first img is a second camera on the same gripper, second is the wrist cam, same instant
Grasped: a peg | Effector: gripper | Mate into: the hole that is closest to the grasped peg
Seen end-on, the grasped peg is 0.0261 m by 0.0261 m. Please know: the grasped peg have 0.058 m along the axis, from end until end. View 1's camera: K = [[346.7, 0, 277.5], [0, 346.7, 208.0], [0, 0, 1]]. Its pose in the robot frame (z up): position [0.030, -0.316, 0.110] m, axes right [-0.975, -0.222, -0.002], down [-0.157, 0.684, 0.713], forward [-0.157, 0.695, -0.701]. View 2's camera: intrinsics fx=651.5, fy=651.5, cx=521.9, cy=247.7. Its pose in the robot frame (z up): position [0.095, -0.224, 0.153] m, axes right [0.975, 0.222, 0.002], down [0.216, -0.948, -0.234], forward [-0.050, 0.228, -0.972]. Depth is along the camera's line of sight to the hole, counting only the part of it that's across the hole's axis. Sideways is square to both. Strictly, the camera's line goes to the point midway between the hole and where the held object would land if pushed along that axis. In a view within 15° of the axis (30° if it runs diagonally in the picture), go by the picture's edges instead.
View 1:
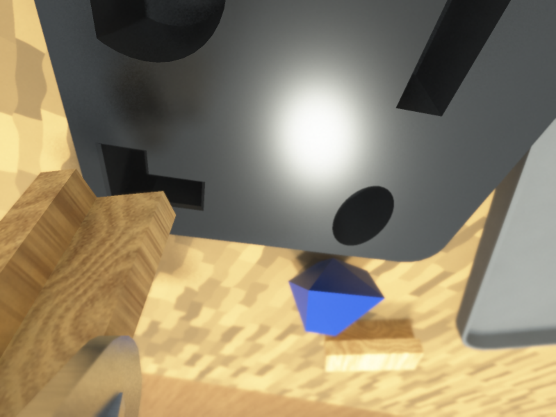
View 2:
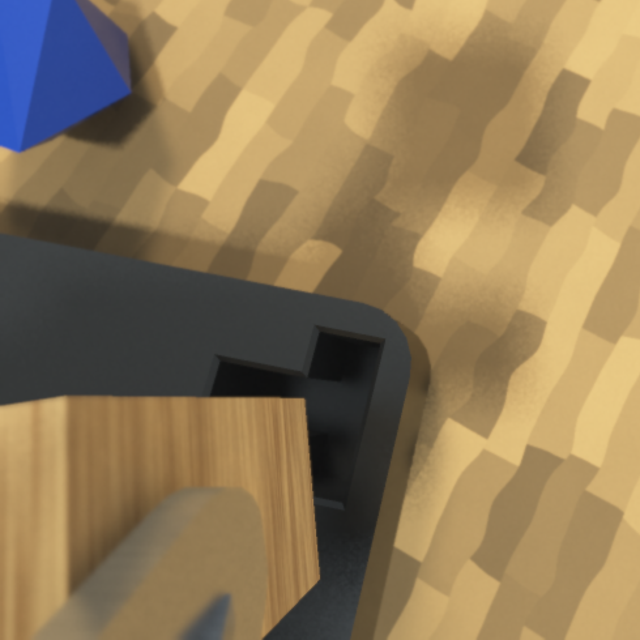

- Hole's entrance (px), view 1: (155, 190)
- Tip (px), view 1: (120, 207)
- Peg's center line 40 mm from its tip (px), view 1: (33, 376)
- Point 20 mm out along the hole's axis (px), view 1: (137, 238)
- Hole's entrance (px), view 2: (284, 405)
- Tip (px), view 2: (223, 501)
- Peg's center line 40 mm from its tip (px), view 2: (43, 569)
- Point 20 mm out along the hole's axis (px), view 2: (239, 405)
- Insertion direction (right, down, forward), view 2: [0.00, 0.23, 0.97]
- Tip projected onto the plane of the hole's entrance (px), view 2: (276, 484)
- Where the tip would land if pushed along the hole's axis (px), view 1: (144, 155)
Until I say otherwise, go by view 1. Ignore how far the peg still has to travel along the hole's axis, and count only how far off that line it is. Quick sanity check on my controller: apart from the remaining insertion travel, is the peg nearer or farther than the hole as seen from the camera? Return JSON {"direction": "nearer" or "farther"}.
{"direction": "nearer"}
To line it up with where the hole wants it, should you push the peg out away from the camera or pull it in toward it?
Push out
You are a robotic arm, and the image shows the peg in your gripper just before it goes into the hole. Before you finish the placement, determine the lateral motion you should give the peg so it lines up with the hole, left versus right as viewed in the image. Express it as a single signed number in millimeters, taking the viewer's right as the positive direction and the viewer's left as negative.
+6.7 mm
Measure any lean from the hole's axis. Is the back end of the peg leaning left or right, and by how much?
Left, 2°
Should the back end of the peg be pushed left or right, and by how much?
Right, 2°
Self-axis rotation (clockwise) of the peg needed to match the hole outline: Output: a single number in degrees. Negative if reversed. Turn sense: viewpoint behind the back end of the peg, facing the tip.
20
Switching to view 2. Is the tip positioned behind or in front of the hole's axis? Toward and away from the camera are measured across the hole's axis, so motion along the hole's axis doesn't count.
Behind
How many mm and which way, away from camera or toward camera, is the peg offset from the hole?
2.4 mm away from the camera.
